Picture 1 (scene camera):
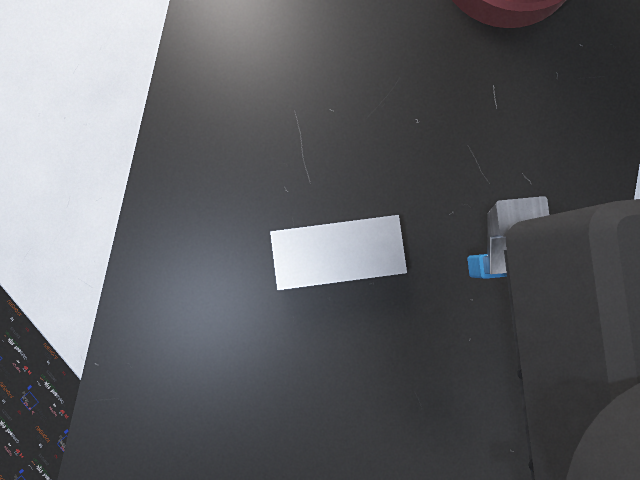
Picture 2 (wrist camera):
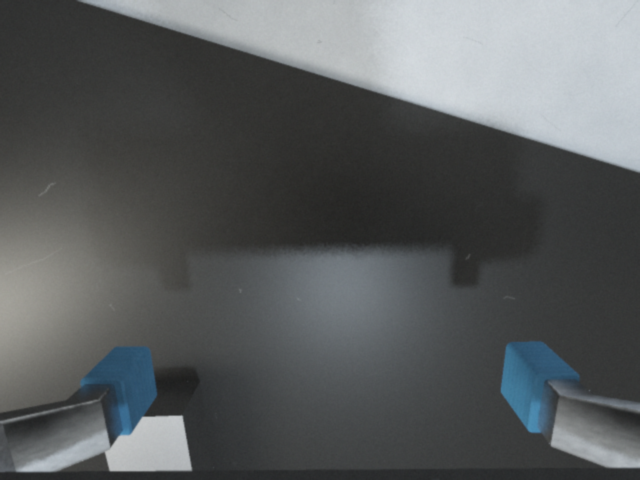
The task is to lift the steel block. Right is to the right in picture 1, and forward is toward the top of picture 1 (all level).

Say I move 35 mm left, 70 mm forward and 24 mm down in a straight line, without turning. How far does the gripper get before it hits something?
All the way
